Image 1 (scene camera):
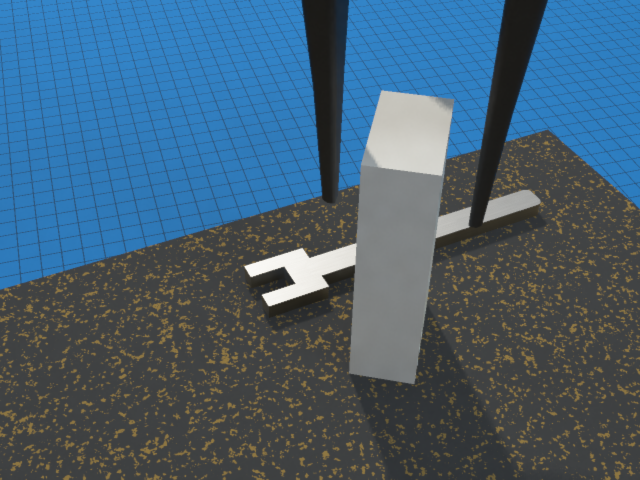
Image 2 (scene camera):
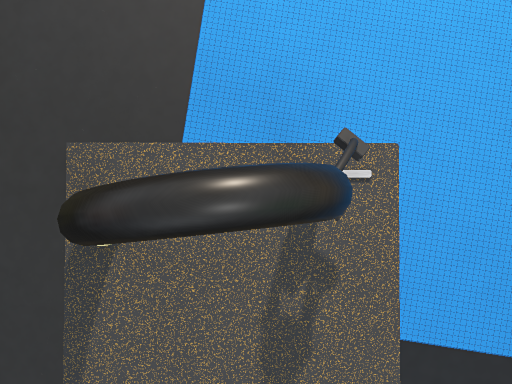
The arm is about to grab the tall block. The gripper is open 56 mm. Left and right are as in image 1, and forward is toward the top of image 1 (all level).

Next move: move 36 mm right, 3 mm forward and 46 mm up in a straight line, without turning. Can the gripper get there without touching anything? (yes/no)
no
